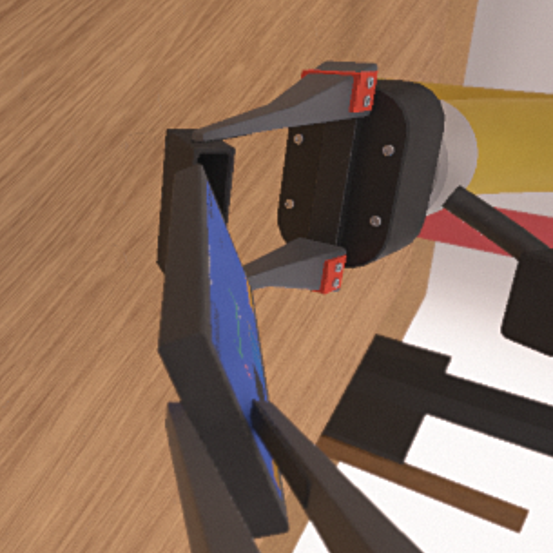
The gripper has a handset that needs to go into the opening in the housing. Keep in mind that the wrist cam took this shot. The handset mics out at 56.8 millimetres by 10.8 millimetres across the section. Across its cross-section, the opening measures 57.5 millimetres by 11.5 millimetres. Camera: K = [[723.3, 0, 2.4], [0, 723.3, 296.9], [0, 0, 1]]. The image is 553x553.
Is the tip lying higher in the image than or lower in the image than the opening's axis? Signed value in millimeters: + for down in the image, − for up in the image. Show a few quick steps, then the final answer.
Tip at [214, 234], opening at [207, 228]
Gap along the axis ≈ 3.1 mm
Pushed straight in, it lands at [211, 232]
Its miss has a component of 4.2 px down in the image
Scale that way ≈ 2.51 px/mm
Offset = 4.2 / 2.51 = 1.7 mm
So: 1.7
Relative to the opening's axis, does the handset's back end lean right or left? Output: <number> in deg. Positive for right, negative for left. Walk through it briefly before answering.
Tip at [214, 234]
50 mm back along its center line: [217, 290]
If it were straight, that would be at [257, 279]
The difference has a component of 37.1 px left
At about 3.12 px/mm, that's 37.1 / 3.12 = 11.9 mm
Its back end leans asin(11.9 / 50) = 14° that way, so its tip points right
So: -14
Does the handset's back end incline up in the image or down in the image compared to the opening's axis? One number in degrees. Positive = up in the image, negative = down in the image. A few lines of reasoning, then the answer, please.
Tip at [214, 234]
50 mm back along its center line: [217, 290]
If it were straight, that would be at [257, 279]
The difference has a component of 12.8 px down in the image
At about 2.95 px/mm, that's 12.8 / 2.95 = 4.3 mm
Its back end leans asin(4.3 / 50) = 5° that way, so its tip points up in the image
So: -5
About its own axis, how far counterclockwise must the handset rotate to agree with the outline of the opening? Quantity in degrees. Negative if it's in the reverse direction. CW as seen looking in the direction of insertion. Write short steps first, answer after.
Across its tip, its midline runs from [200, 239] to [228, 229]
Matched to the opening, that would run from [199, 233] to [228, 235]
So it's rolled about 26° counterclockwise
So: -26
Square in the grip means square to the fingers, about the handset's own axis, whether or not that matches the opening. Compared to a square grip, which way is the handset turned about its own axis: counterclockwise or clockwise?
counterclockwise
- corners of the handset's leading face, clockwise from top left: [172, 173], [200, 162], [253, 292], [226, 301]
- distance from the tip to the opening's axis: 2.6 mm
